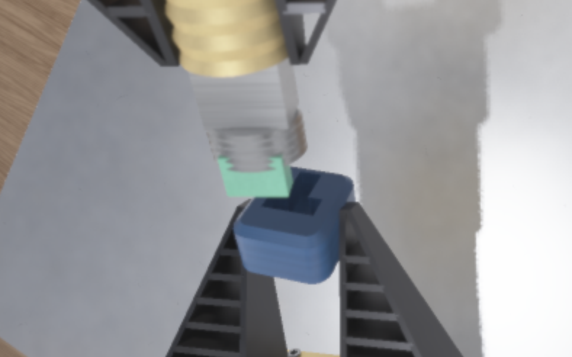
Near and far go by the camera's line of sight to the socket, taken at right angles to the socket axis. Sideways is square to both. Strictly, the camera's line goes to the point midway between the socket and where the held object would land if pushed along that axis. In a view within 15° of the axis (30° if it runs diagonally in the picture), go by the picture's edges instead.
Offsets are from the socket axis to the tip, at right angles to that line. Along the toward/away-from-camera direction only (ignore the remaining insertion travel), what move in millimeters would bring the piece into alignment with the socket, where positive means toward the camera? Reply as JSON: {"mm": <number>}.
{"mm": -16}
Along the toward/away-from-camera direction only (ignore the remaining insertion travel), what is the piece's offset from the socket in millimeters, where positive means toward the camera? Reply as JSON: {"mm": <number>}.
{"mm": 16}
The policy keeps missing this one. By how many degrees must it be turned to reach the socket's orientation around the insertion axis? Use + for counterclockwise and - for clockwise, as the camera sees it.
-13°
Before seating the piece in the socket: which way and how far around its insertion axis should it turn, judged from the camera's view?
clockwise 13°
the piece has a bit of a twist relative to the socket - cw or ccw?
ccw
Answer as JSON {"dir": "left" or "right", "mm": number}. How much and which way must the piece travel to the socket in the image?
{"dir": "right", "mm": 7}
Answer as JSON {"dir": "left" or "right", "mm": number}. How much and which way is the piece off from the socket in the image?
{"dir": "left", "mm": 7}
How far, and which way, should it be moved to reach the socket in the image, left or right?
7 mm right
